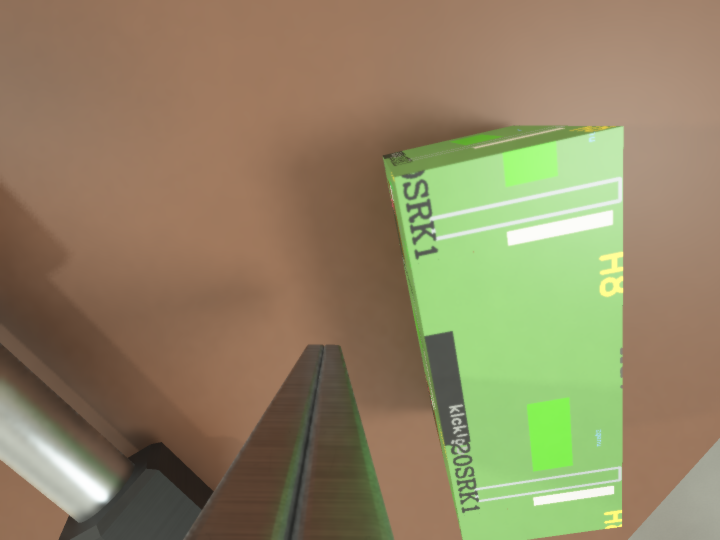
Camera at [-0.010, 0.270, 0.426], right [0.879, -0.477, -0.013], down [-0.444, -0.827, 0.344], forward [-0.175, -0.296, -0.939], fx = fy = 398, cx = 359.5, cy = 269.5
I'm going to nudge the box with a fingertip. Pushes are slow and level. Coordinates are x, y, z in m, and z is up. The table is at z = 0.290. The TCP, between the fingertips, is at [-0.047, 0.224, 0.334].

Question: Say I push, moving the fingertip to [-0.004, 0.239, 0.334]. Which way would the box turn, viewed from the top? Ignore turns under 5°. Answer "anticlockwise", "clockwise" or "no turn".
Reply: clockwise

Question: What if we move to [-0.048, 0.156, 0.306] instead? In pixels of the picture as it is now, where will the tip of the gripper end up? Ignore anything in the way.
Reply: [419, 452]

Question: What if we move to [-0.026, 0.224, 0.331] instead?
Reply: [396, 317]
